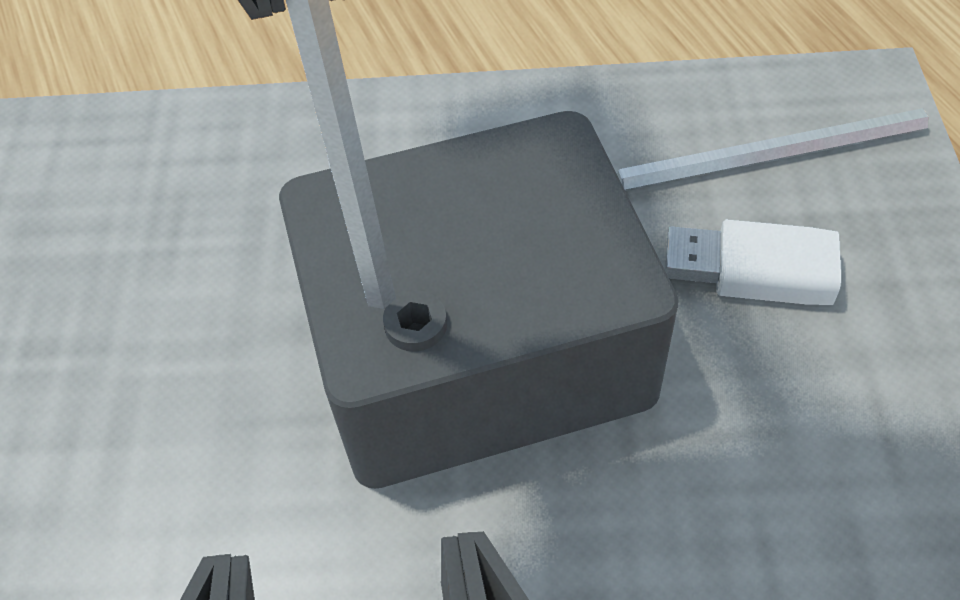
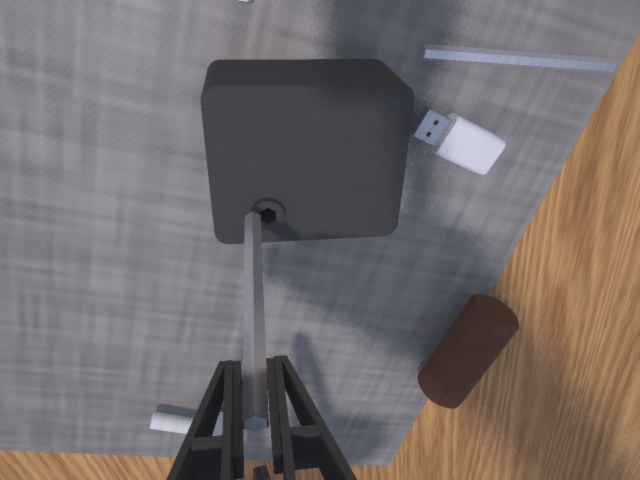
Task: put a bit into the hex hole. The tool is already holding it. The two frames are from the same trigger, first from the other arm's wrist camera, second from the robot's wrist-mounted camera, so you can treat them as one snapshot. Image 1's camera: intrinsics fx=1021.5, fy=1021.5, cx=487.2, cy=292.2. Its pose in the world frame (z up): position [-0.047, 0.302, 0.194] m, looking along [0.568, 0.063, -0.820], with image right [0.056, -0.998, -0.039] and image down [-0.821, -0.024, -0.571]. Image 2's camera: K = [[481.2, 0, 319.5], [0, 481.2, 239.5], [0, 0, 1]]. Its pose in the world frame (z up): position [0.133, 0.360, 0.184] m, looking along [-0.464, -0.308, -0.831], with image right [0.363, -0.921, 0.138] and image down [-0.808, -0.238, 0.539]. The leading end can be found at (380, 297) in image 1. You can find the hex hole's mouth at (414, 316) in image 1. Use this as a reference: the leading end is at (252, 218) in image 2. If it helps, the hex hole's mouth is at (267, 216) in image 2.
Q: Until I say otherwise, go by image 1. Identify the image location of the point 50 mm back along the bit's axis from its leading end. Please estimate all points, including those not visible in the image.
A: (330, 94)
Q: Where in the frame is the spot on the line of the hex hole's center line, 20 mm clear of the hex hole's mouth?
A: (402, 250)
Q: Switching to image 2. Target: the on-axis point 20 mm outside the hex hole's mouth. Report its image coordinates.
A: (270, 248)
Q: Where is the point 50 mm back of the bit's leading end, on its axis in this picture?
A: (254, 320)
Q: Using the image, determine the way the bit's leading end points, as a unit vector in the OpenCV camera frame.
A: [-0.12, -0.54, 0.83]
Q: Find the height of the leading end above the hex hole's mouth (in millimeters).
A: 5.3 mm
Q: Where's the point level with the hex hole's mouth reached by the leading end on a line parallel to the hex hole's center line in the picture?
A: (252, 210)
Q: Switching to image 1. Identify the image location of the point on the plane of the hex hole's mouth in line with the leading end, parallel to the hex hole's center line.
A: (384, 313)
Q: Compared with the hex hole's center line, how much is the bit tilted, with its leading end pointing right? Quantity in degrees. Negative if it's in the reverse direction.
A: 1
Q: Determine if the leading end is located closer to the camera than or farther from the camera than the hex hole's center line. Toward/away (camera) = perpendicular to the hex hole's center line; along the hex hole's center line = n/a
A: Farther
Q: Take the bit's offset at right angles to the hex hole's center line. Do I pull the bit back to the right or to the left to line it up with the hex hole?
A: right
